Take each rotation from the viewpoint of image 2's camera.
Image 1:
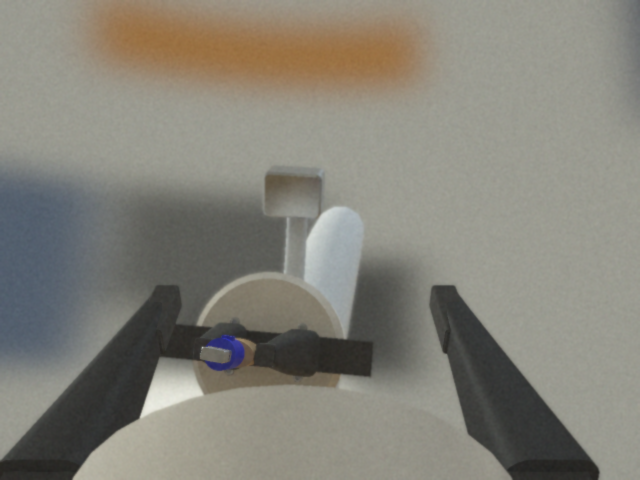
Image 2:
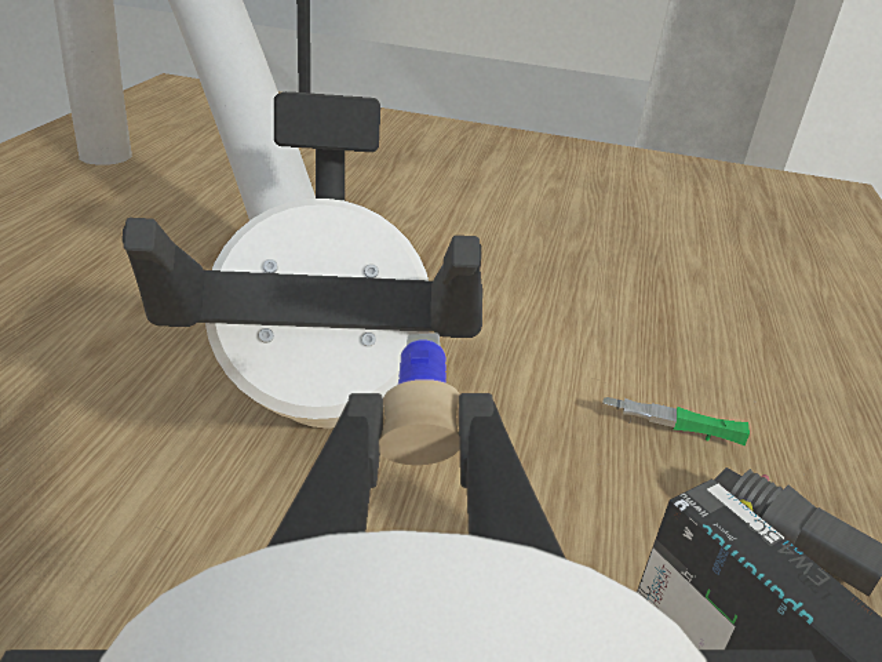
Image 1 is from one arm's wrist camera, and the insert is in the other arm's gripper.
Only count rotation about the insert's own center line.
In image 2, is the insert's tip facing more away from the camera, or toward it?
away
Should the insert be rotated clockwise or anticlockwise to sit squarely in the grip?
clockwise
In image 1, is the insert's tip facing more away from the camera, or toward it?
toward
